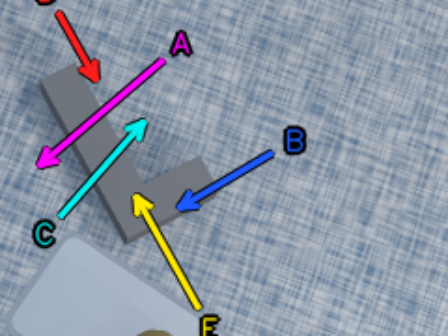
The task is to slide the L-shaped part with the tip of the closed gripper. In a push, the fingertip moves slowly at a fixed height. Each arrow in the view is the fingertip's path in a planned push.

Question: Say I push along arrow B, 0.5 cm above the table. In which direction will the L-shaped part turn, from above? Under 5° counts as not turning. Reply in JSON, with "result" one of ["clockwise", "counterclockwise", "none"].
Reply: {"result": "clockwise"}
